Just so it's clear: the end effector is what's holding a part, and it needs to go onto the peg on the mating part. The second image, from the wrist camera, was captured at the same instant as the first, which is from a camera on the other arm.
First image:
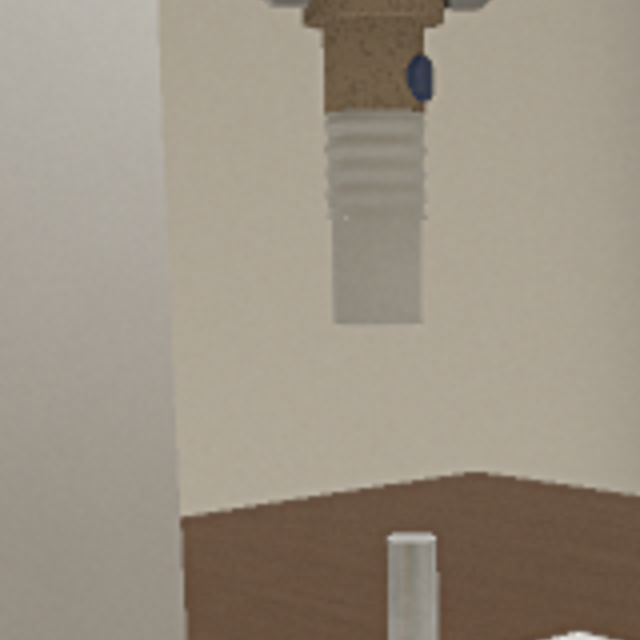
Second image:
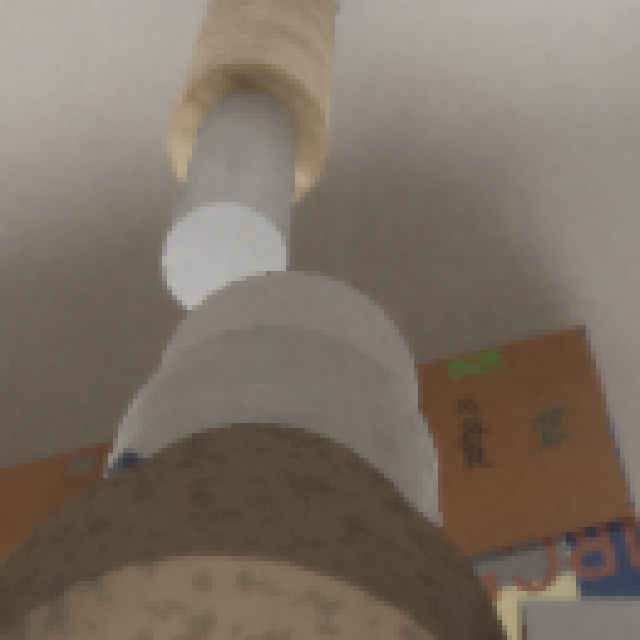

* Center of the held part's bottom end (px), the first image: (377, 324)
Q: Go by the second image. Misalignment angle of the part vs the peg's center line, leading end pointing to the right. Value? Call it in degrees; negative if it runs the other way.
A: 1
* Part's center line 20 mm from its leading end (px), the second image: (267, 529)
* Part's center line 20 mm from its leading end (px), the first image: (375, 173)
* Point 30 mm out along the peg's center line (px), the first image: (407, 317)
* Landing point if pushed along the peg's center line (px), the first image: (383, 540)
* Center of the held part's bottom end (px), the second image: (287, 396)
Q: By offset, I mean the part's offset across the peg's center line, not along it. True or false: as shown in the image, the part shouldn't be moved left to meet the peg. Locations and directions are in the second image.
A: False
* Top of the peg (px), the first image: (411, 537)
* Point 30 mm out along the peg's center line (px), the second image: (195, 419)
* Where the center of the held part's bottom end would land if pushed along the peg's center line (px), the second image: (300, 247)
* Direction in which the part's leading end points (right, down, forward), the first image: [0.02, 0.95, 0.30]
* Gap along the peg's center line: 29.2 mm
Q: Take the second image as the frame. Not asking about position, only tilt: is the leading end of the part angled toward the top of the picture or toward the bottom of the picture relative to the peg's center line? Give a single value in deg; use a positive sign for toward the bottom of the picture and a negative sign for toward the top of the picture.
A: 1
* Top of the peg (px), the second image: (225, 262)
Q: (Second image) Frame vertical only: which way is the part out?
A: Toward the top
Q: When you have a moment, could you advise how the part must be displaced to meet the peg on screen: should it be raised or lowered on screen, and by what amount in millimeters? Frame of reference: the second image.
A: Lowered, 0.8 mm
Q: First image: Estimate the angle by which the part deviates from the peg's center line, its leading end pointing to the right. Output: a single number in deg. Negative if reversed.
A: -1
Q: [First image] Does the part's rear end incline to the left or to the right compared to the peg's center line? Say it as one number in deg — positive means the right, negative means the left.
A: 1
